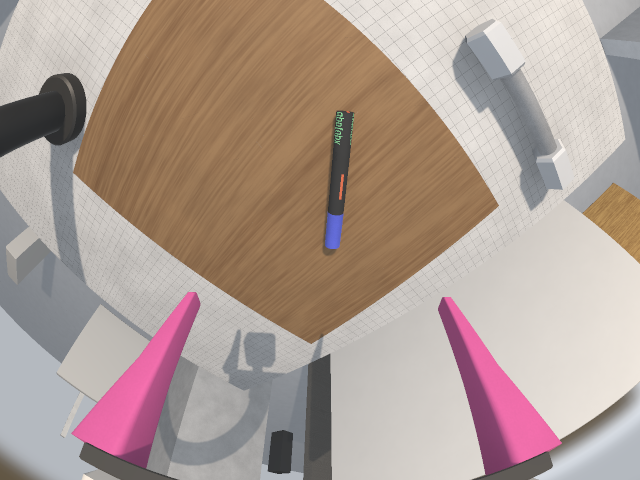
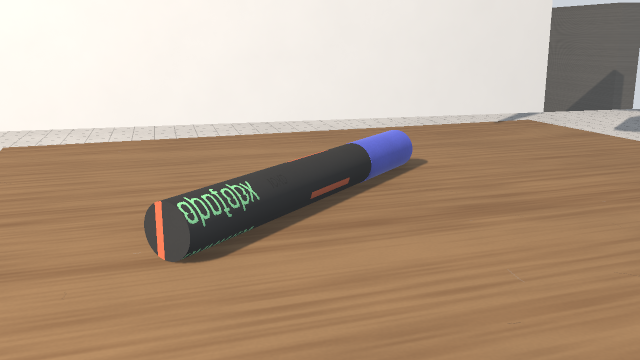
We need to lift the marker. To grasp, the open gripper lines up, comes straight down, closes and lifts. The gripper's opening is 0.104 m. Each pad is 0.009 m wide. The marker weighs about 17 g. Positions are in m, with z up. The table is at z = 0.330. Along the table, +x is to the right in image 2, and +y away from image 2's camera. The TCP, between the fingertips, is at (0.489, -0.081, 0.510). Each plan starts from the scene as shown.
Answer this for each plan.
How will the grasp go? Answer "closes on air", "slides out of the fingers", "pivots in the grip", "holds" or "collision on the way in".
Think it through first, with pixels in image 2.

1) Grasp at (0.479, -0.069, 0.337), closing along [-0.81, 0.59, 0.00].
Open fingertips: (199, 167) and (450, 212)
Their height above the table: 0.007 m
Way in: clear.
The fingers overlap it by 0.009 m from their tips.
Width at the pads: 0.016 m
Once gripped, the pads press on it about 5° from head-on.
Weight: about 17 g
Center of mass: (312, 178), 0.008 m horizontally from the middle of where it's gripped
The pads can hold that.
Answer: holds

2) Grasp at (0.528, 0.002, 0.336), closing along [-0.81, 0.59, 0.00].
Open fingertips: (325, 140) and (536, 164)
Their height above the table: 0.006 m
Way in: clear.
Between the pads: nothing. They close 0.004 m to the side of it.
Answer: closes on air

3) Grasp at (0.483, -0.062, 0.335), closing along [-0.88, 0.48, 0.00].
Open fingertips: (200, 171) and (466, 206)
Their height above the table: 0.005 m
Way in: clear.
The fingers overlap it by 0.011 m from their tips.
Width at the pads: 0.016 m
Once gripped, the pads press on it head-on.
Weight: about 17 g
Center of mass: (312, 178), 0.000 m horizontally from the middle of where it's gripped
The pads can hold that.
Answer: holds
